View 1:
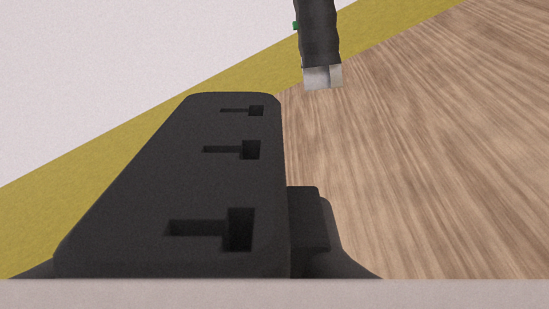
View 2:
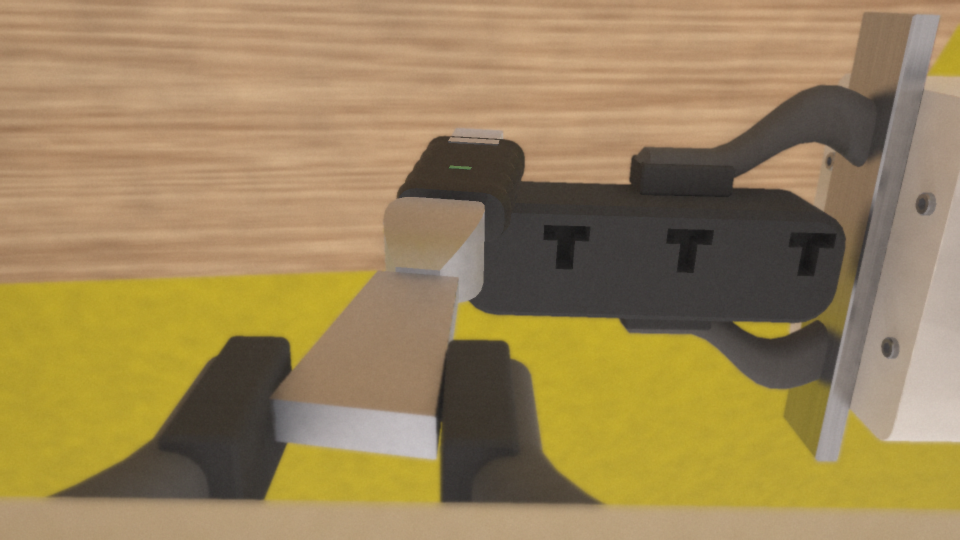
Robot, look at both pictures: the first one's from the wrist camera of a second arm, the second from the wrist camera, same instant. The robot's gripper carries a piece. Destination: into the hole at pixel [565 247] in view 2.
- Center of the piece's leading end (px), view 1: (322, 88)
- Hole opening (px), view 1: (241, 110)
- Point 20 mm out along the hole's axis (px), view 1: (239, 20)
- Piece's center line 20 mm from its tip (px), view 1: (314, 13)
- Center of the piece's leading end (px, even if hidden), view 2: (479, 151)
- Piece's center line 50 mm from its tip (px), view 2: (430, 259)
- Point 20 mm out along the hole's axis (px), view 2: (577, 280)
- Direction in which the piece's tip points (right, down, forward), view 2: [0.15, -0.46, 0.88]
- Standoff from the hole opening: 1 mm
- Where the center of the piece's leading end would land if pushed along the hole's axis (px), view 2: (479, 150)
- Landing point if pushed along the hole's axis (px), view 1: (322, 92)
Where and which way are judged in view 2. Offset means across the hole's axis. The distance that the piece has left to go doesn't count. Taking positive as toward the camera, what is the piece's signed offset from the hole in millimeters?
+26 mm
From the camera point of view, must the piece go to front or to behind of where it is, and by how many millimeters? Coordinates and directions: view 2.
To behind, 26 mm
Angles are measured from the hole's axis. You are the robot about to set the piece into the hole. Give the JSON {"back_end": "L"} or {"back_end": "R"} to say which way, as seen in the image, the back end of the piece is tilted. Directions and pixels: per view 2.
{"back_end": "L"}
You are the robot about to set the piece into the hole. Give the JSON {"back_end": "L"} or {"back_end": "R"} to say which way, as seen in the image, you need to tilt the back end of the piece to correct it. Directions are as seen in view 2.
{"back_end": "R"}
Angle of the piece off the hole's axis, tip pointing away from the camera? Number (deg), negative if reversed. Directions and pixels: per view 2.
-5
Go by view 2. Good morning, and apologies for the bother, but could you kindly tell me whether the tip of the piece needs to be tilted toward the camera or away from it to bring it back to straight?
Away
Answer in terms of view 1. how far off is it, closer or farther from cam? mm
farther, 20 mm
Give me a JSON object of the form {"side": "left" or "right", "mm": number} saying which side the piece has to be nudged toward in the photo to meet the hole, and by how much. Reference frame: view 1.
{"side": "left", "mm": 20}
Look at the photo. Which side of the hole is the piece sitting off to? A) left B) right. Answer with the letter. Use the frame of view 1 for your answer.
B
